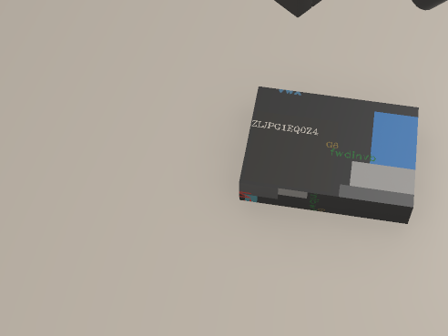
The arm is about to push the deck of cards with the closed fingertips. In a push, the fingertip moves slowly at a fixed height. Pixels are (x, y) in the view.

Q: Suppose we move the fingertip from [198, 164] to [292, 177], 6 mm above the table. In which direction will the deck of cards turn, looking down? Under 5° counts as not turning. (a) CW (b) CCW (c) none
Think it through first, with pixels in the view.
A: In the view, it goes mostly right.
The center of mass is at [330, 152].
The push's line passes below the center of mass.
Pushing right, below the center of mass, turns it counterclockwise.
Answer: b
